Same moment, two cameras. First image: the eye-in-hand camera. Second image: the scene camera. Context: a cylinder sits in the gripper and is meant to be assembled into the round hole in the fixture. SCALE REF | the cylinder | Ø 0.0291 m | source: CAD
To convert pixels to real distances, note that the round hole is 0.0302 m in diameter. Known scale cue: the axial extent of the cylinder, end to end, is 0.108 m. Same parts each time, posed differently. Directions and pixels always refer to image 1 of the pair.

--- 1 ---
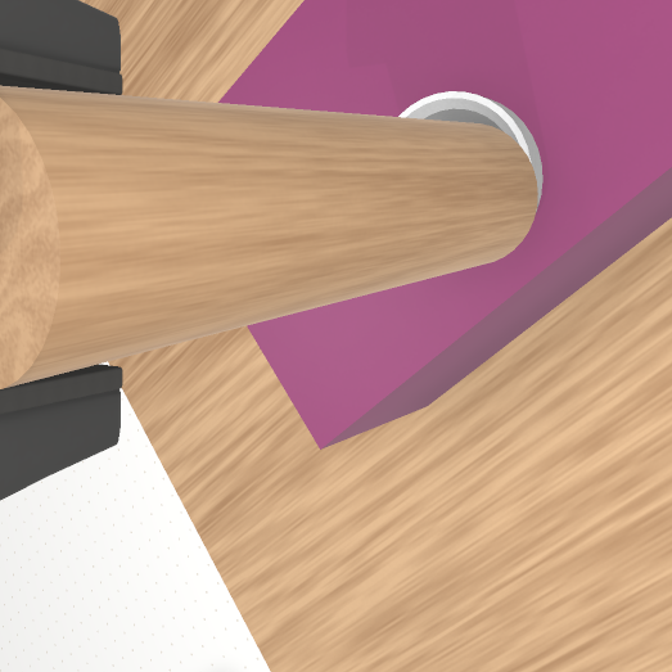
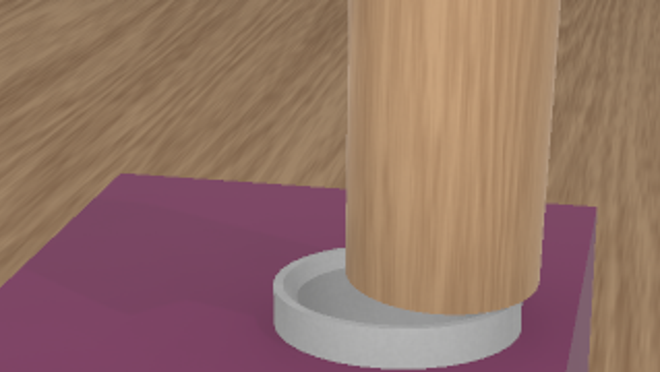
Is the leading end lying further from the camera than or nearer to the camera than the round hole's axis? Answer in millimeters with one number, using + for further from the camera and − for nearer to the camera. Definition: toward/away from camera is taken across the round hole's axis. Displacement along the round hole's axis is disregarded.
-6.2

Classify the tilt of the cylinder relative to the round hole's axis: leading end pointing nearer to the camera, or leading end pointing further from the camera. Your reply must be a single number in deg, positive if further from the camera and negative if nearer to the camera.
-1.4

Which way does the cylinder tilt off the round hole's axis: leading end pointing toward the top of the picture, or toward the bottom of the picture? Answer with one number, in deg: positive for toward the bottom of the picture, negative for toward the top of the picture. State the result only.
-4.6

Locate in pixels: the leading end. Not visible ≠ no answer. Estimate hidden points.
(470, 194)

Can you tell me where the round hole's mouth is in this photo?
(447, 179)

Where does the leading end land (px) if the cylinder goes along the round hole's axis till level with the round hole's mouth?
(473, 194)

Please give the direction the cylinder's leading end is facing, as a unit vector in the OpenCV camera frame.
[0.56, -0.08, 0.82]

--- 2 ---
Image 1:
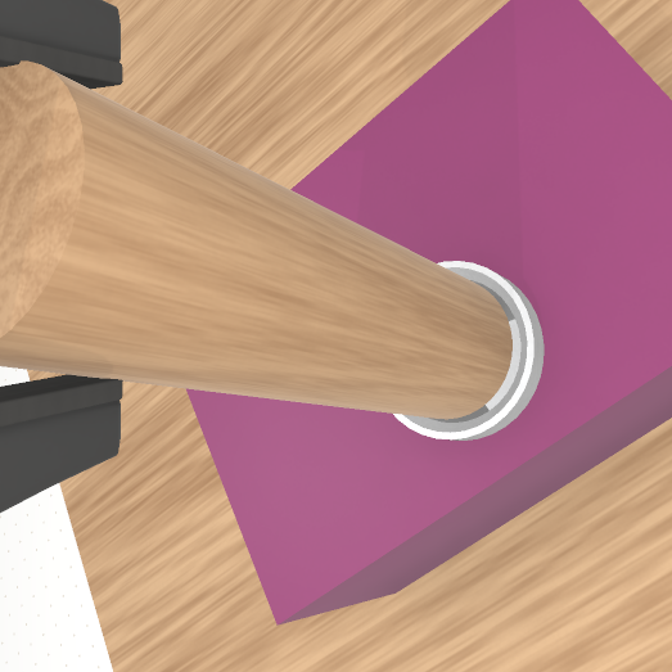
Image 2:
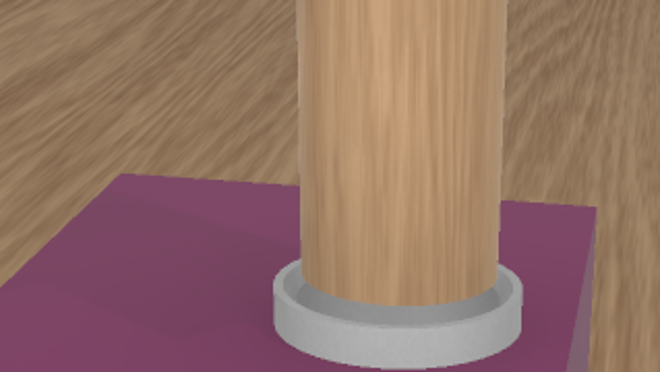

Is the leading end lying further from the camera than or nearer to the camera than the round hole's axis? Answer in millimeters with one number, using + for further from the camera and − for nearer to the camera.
-0.2

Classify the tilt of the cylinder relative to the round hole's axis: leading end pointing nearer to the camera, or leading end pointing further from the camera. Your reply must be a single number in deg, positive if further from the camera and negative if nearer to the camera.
+0.4

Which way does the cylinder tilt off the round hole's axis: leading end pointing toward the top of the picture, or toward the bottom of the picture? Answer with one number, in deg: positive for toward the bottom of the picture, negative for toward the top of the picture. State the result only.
0.0

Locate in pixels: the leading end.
(444, 346)

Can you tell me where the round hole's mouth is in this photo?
(447, 347)

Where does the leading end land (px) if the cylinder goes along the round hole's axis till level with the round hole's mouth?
(448, 347)

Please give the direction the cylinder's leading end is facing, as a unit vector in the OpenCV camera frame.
[0.50, 0.24, 0.83]

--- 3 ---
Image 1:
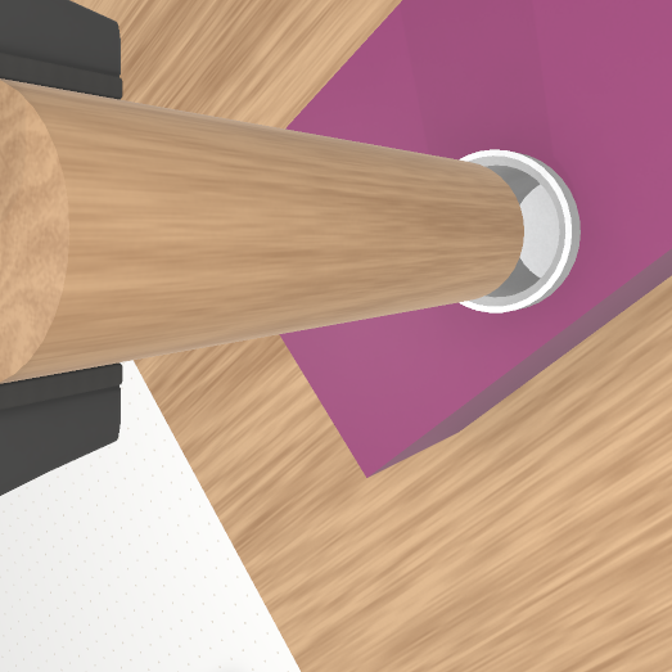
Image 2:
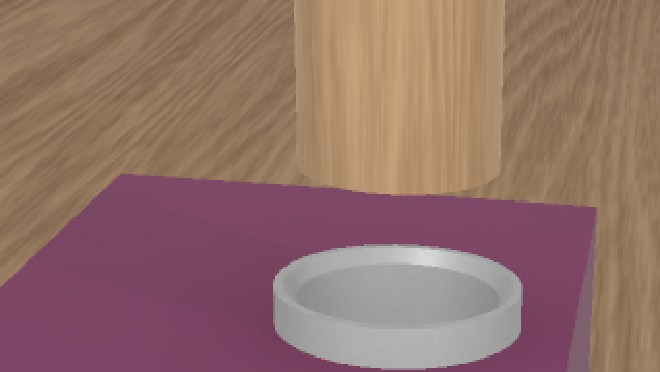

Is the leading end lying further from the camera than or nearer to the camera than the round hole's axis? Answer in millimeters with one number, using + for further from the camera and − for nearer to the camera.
0.0

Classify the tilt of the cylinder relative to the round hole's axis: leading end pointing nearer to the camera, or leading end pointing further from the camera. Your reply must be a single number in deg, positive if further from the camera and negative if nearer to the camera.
0.0

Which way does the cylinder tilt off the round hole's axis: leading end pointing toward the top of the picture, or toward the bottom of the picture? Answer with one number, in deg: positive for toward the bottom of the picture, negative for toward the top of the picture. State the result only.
0.0

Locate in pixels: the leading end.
(457, 231)

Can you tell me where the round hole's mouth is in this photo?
(491, 231)

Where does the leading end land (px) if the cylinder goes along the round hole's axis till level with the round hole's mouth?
(491, 231)

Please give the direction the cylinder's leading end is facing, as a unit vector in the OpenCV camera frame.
[0.53, 0.00, 0.85]
